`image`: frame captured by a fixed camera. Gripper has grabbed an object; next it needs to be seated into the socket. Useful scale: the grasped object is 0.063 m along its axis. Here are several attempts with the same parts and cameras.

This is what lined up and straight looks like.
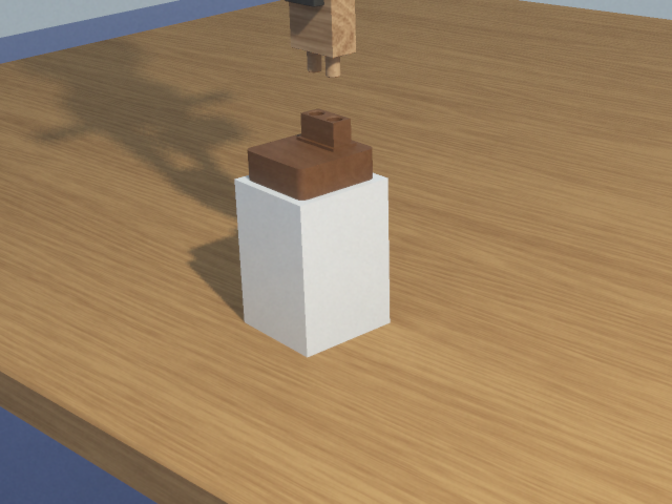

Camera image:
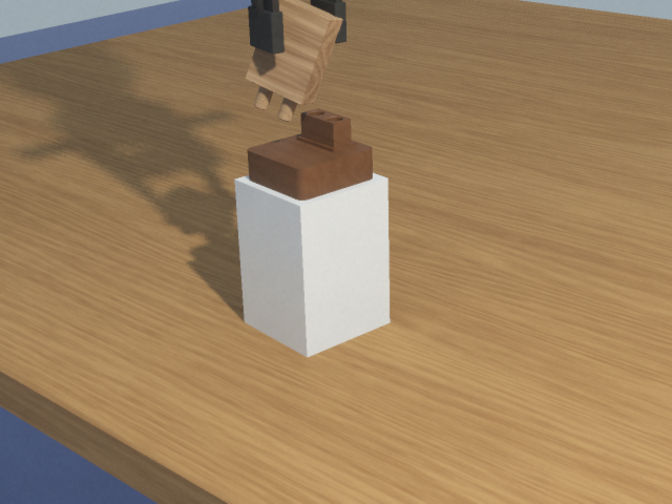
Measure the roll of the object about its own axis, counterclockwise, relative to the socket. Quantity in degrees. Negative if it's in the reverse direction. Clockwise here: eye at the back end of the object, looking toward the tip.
23

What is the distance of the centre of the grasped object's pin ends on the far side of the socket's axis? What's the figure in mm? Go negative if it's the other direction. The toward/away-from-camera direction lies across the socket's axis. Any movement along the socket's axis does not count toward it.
-7.0

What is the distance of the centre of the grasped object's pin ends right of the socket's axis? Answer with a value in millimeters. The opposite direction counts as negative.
-30.0

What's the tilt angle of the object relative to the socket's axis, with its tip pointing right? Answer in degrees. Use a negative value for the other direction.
-21
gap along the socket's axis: 4.7 mm

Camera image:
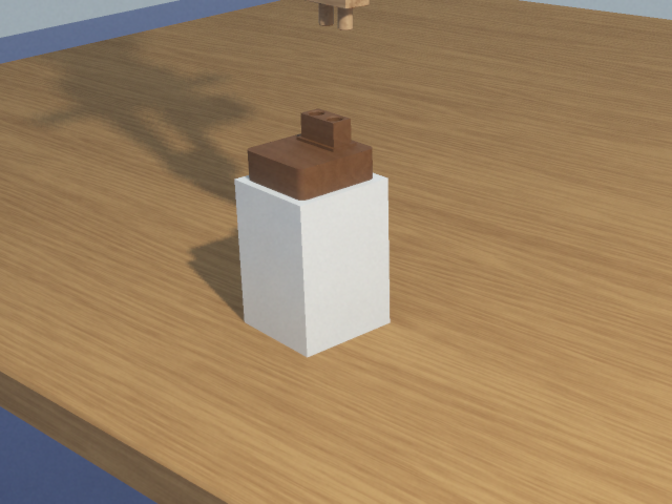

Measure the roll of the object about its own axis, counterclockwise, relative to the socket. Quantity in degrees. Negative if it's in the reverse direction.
0

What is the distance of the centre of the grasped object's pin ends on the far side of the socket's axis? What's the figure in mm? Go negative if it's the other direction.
-2.1

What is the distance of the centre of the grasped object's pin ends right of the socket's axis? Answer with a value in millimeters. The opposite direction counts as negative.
7.4

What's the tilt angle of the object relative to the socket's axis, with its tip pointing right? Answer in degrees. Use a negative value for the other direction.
-1
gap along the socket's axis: 50.8 mm

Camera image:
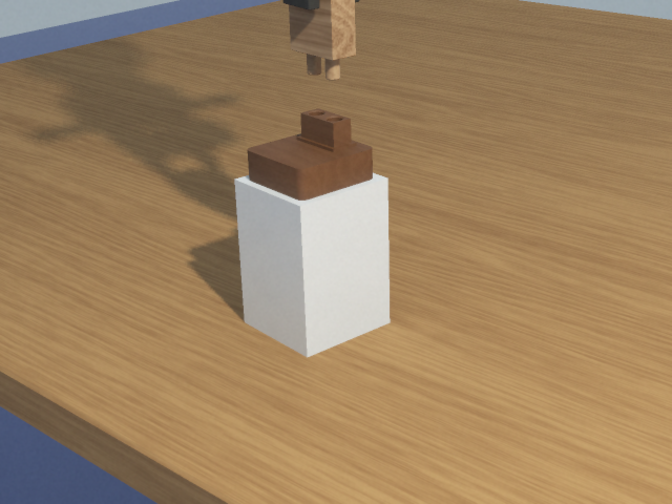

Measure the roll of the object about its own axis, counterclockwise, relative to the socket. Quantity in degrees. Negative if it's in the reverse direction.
0

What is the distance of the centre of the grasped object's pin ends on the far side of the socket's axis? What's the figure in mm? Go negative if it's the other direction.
-0.2

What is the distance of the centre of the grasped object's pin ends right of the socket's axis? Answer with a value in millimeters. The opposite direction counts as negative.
-0.2

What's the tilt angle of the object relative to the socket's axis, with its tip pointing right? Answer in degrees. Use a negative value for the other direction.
0
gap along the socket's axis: 23.0 mm

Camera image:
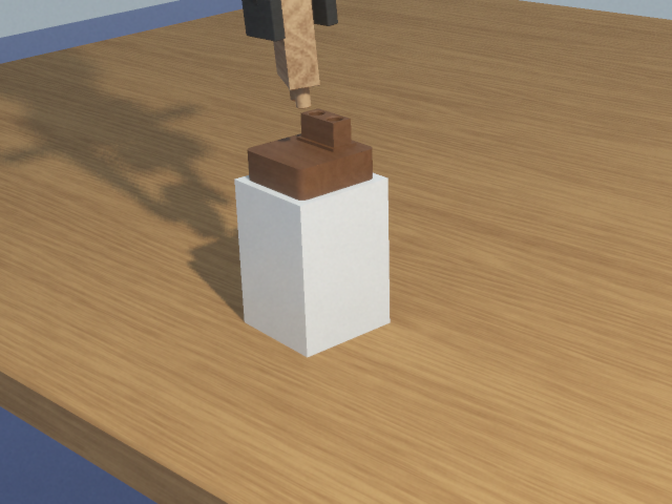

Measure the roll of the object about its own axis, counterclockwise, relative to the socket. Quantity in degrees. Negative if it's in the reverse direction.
-27

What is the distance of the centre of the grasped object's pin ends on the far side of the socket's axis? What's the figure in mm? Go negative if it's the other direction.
-12.7

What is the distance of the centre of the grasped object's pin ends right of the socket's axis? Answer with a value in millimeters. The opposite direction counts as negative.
-13.6

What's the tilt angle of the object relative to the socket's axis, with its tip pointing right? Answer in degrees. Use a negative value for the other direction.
4
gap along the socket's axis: 11.5 mm

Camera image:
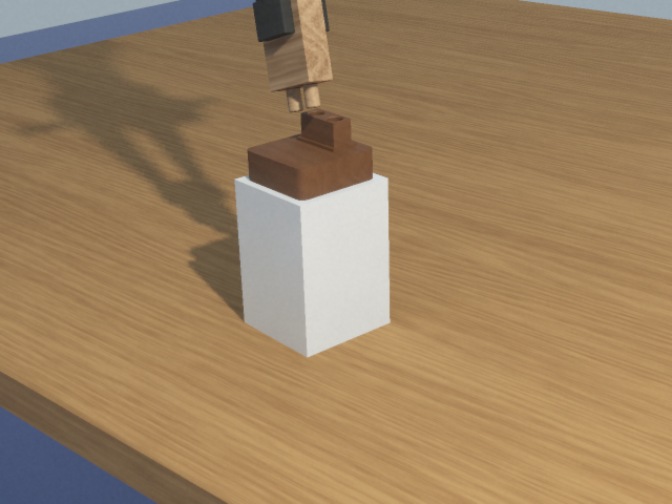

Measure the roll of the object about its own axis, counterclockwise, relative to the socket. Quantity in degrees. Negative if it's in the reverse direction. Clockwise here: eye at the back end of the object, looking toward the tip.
0

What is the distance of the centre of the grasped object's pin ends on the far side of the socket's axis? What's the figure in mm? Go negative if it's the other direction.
-7.2

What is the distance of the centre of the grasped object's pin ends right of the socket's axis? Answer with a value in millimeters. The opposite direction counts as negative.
-11.5

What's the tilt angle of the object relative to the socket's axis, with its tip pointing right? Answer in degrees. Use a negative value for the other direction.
6
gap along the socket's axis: 6.0 mm

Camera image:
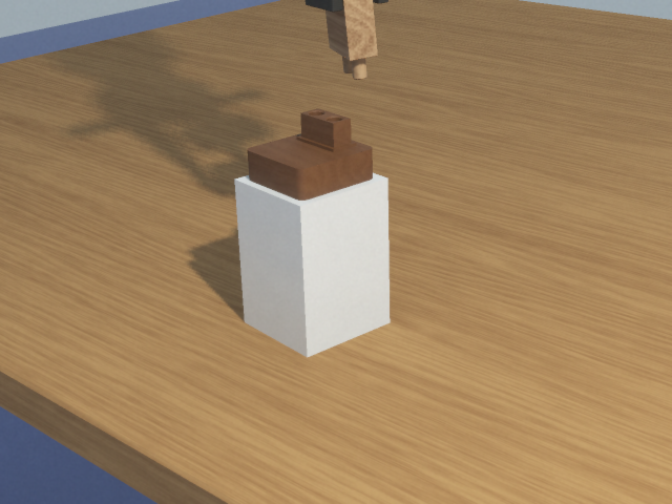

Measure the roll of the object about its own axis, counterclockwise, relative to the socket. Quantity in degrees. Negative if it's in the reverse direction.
-22

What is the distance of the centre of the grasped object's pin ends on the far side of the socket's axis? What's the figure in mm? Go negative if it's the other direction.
14.7

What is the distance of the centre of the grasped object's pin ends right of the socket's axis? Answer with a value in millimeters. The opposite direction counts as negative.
17.9

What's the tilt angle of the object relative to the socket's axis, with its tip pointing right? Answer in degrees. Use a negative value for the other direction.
4
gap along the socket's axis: 19.3 mm

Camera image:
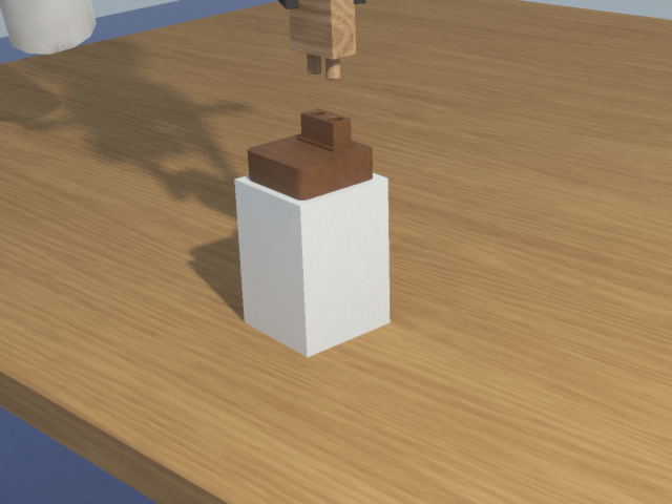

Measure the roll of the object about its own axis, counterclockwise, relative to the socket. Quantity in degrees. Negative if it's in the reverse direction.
0

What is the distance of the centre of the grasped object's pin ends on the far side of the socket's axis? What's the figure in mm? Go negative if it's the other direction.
0.2

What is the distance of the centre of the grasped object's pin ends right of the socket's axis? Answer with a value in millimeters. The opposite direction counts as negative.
0.0

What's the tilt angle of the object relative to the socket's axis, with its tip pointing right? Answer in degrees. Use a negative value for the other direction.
0
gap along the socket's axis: 23.3 mm
